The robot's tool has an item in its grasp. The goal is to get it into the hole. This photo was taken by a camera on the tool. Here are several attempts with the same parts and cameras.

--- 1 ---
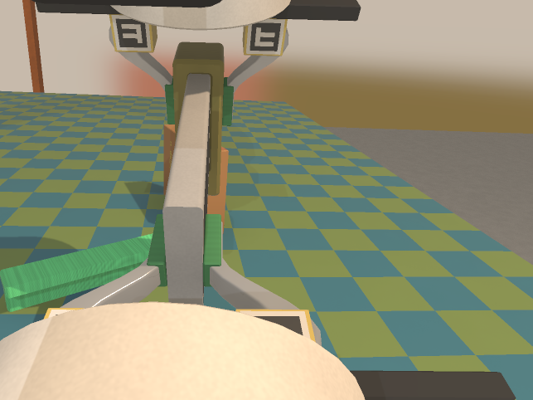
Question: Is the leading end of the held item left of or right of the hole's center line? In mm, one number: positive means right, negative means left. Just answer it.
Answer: -0.3
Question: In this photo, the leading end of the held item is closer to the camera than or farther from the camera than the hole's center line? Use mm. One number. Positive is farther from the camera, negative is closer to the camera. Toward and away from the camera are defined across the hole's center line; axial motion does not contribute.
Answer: -0.1
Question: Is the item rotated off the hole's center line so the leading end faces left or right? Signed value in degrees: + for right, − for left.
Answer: 0
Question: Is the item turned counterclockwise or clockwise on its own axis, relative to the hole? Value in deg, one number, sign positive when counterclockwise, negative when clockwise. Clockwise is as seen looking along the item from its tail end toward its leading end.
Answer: 0

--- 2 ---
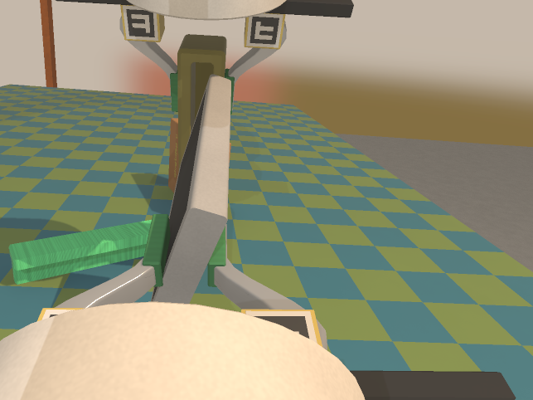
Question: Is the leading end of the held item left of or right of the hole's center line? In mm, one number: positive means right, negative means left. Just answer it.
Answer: 2.5
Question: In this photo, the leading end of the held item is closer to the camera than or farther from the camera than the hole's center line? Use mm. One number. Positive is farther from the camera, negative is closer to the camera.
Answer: -0.9
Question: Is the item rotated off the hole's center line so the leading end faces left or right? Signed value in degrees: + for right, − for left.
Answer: 0
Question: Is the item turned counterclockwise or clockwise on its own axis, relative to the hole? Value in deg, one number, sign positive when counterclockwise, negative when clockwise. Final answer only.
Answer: -16

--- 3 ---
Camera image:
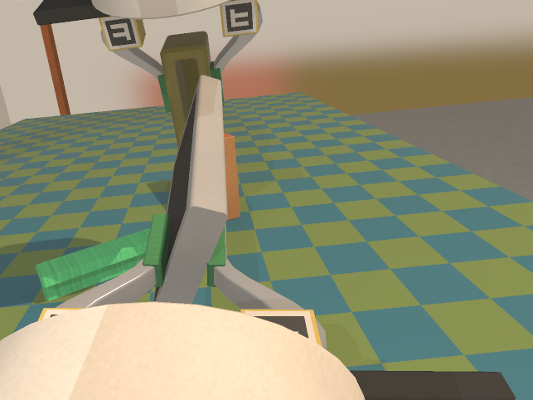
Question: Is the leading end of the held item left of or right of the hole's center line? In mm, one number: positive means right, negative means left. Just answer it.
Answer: 2.5
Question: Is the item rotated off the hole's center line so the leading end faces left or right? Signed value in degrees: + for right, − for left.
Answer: -1
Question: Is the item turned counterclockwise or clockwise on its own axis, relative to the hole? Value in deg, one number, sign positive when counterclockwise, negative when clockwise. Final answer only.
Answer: -24

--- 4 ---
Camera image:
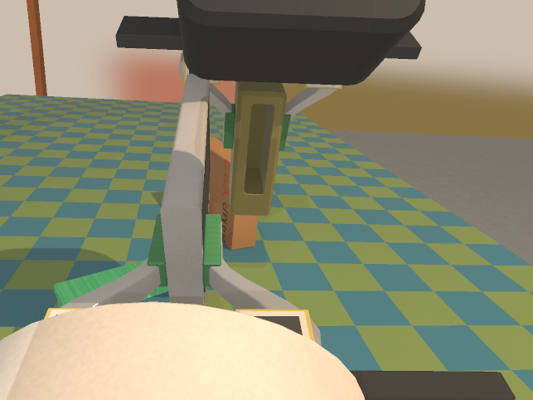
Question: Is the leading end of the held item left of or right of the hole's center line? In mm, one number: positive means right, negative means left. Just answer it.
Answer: -28.2
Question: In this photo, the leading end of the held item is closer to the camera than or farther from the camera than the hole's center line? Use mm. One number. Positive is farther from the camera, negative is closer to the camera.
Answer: -16.8
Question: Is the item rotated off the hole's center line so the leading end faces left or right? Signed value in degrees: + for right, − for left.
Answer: 0
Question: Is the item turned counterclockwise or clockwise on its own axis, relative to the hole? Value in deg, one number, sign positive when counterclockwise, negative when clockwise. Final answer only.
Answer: 2

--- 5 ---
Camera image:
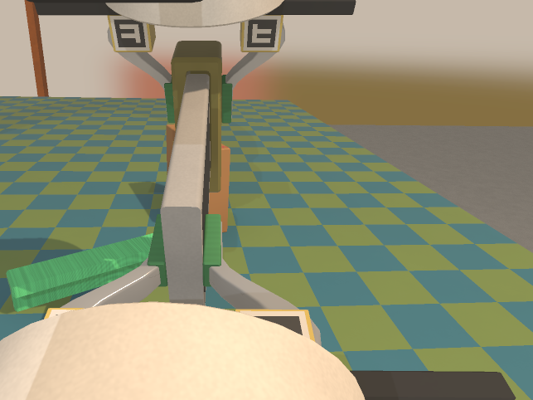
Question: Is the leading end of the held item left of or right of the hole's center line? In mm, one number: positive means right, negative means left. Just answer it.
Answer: 0.0
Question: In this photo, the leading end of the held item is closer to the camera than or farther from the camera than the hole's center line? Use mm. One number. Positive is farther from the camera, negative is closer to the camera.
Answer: 0.0
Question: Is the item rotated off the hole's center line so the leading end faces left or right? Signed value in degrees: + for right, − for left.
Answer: 0
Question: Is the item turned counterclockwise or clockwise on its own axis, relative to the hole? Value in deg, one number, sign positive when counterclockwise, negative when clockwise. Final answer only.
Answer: 0

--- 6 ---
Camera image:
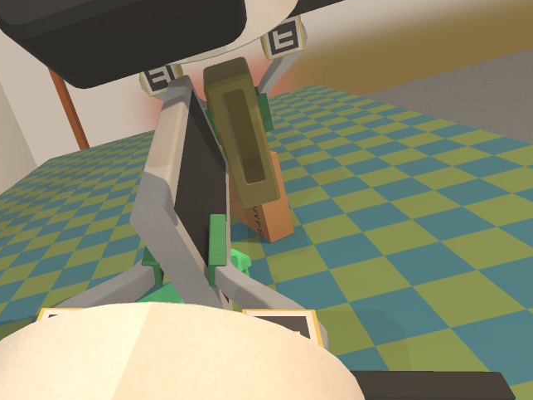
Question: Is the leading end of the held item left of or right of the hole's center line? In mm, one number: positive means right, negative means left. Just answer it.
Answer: -20.5
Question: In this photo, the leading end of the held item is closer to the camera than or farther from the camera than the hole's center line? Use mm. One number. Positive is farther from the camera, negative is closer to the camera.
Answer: -10.3
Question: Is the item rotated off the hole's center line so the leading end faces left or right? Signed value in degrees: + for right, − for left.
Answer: 3
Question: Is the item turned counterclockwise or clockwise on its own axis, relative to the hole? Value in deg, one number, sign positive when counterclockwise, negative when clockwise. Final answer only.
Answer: 6

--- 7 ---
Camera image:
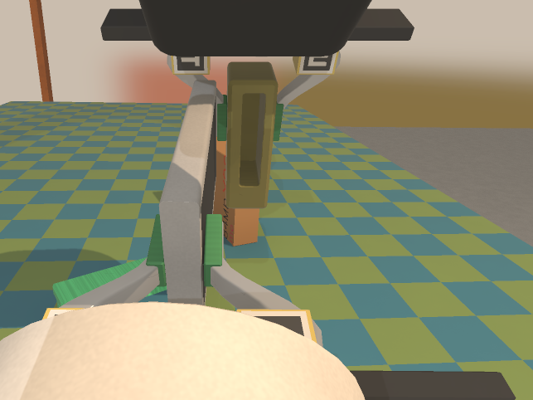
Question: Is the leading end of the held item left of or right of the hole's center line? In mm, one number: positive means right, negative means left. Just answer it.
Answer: -22.0
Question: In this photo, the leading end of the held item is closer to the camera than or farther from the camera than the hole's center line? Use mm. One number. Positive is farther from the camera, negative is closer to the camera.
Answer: -8.0
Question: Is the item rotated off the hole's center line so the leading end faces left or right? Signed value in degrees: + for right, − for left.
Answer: 2
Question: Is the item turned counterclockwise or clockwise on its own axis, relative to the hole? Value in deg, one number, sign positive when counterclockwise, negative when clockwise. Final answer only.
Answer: 0

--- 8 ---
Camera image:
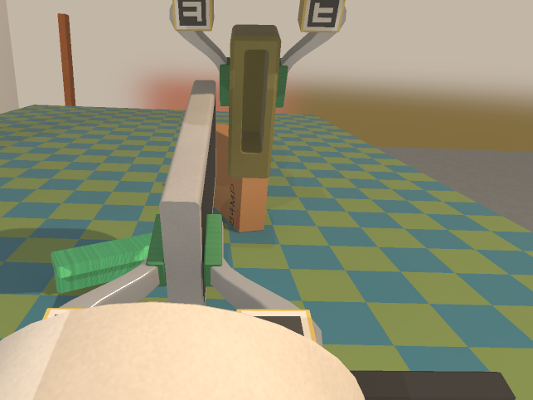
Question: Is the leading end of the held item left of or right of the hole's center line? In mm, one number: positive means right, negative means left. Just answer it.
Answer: -22.0
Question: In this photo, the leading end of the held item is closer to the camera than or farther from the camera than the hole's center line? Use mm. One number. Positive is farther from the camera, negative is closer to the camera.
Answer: 12.1
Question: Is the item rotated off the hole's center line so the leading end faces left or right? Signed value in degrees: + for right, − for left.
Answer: -1
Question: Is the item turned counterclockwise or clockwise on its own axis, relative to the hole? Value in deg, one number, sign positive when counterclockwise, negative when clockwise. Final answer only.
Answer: 0
